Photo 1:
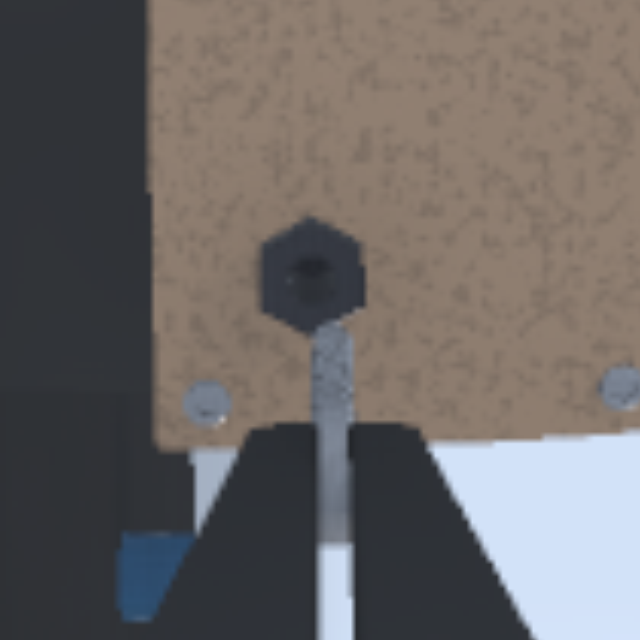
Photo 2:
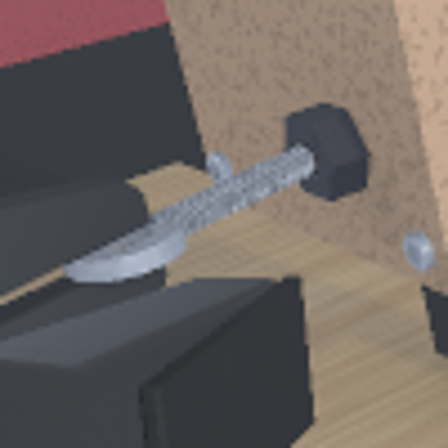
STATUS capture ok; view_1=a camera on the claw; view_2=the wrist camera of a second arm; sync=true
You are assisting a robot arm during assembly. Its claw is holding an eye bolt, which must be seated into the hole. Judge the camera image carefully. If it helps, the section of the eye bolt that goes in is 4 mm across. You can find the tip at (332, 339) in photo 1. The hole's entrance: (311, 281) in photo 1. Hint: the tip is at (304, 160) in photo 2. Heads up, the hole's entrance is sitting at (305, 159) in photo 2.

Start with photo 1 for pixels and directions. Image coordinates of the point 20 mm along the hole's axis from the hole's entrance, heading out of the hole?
(311, 322)
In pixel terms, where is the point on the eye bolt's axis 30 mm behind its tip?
(334, 494)
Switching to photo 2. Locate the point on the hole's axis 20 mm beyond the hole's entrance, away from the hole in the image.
(153, 212)
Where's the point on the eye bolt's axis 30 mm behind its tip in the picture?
(96, 260)
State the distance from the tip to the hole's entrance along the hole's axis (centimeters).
0.3 cm
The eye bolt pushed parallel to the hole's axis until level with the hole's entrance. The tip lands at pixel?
(324, 153)
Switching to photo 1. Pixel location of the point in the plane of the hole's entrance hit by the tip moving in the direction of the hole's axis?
(331, 333)
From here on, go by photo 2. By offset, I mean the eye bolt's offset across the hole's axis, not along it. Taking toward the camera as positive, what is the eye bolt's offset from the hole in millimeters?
6 mm
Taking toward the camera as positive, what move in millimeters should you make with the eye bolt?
-6 mm
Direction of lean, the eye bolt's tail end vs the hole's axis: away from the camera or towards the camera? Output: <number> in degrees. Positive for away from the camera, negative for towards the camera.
-13
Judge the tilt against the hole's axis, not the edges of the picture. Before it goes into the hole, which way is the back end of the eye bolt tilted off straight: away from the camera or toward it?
The back end is tilted 13° toward the camera.
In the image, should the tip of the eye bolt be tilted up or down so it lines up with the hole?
down
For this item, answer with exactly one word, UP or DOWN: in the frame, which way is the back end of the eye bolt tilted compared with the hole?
DOWN
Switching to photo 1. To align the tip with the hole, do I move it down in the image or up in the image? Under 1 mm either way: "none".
up
